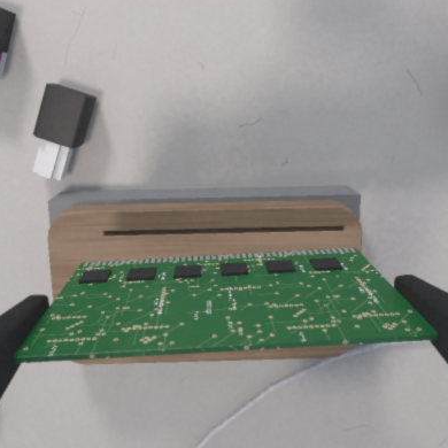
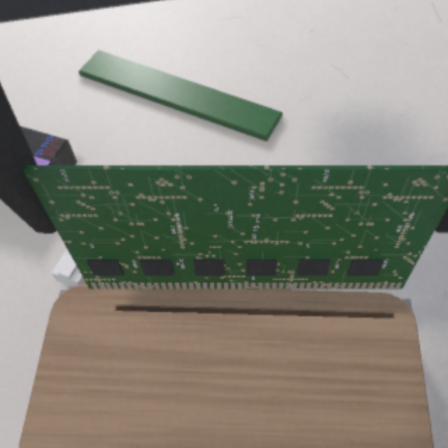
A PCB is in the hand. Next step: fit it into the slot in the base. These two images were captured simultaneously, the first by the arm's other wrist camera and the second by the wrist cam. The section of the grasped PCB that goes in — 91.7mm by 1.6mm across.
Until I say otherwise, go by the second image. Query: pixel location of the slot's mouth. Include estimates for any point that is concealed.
(254,311)

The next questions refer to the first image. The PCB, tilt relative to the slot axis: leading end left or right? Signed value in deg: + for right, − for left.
0

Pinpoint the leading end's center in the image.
(219,256)

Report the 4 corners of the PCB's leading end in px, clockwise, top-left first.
(88,261), (348,247), (348,252), (89,266)

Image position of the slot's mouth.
(224,231)

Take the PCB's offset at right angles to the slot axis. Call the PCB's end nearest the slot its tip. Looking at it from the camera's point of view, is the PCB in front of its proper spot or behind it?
behind

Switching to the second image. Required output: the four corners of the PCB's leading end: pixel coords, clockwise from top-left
(98,284), (393,284), (394,289), (97,289)

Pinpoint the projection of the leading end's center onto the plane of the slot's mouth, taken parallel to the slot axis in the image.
(246,316)

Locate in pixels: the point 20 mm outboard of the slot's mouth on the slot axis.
(255,282)

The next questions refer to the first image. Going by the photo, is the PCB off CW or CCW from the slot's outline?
It's off 2° CCW.

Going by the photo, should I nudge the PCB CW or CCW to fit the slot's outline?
Nudge it 2° CW.

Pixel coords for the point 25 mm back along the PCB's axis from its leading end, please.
(221,290)

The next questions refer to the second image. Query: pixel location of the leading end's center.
(246,286)

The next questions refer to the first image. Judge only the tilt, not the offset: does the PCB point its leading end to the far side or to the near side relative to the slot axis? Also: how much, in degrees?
0°

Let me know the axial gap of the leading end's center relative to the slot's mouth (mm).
21

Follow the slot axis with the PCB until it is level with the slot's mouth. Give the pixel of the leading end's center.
(217,236)

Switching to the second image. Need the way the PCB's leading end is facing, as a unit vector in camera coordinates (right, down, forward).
[0.00, 0.49, 0.87]

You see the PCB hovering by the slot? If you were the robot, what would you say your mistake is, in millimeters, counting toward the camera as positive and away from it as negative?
+2 mm

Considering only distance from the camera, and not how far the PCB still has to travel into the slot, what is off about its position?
It is too close to the camera
